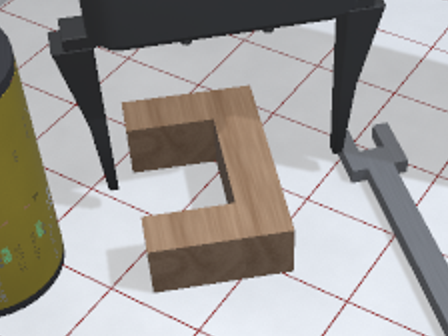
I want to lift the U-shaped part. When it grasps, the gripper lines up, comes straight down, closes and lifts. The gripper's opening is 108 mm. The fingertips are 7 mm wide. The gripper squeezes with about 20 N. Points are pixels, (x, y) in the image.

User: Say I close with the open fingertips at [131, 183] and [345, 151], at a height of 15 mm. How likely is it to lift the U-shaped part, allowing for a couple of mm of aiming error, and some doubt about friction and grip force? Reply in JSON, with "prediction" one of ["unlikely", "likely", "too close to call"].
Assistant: {"prediction": "likely"}
